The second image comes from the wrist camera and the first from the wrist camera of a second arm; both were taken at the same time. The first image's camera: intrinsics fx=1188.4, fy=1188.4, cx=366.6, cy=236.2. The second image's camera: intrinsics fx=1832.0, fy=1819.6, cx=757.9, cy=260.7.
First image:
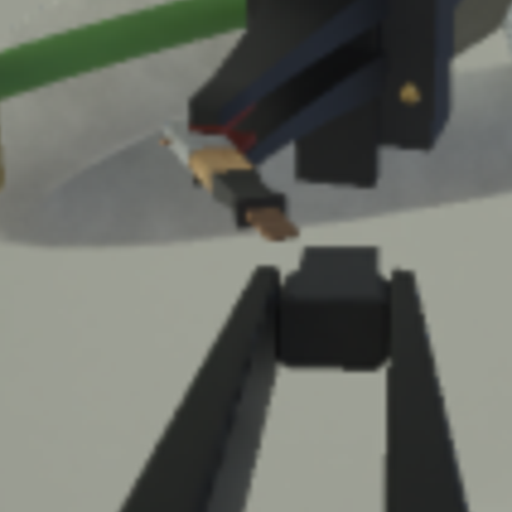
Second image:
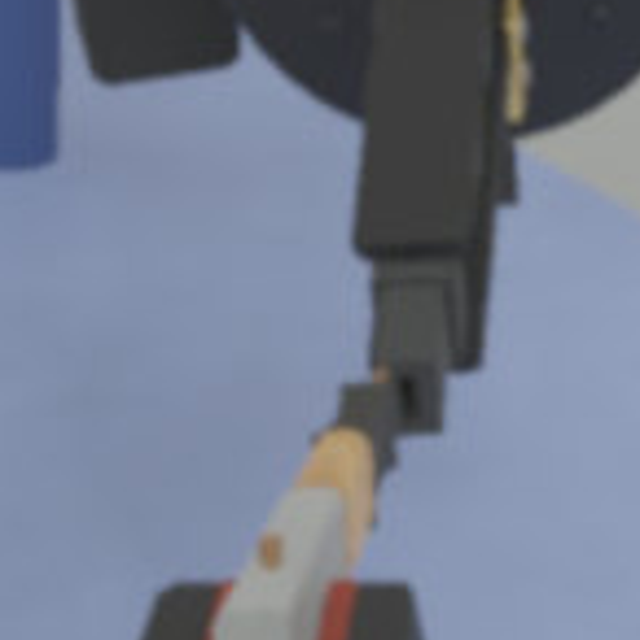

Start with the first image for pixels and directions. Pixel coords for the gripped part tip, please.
(284, 237)
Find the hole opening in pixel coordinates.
(341, 267)
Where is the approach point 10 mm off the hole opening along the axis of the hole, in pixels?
(344, 244)
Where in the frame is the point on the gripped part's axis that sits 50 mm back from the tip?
(208, 154)
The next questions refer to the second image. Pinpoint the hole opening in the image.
(408, 399)
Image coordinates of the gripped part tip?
(385, 388)
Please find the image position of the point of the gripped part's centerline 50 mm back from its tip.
(306, 566)
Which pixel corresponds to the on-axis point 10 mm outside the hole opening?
(402, 458)
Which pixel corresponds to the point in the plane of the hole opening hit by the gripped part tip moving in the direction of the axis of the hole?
(392, 330)
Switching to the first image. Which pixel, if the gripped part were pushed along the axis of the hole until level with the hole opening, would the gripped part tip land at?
(277, 260)
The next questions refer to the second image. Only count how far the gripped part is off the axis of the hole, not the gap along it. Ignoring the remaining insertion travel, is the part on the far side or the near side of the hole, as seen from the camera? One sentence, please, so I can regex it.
It is on the near side.
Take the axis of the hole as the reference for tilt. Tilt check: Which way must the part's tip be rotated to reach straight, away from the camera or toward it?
The tip must be rotated 21° toward the camera.
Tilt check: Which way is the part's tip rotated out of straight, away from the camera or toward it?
The tip is rotated 21° away from the camera.
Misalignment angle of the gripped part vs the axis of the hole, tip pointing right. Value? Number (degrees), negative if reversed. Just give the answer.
4
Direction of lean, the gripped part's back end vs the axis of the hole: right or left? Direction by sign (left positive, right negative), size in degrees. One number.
4
